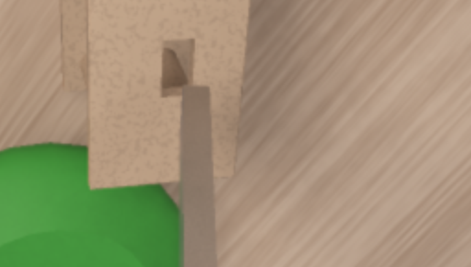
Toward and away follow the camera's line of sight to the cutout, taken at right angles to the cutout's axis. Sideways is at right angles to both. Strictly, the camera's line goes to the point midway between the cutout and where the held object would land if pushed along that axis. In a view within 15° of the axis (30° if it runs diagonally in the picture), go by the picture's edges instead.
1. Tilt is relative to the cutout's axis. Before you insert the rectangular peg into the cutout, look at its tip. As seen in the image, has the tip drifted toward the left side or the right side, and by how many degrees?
The right side, 14 degrees
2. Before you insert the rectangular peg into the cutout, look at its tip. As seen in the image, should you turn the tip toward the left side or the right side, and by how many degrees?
The left side, 14 degrees
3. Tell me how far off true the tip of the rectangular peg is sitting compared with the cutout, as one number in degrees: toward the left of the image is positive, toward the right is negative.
-14°
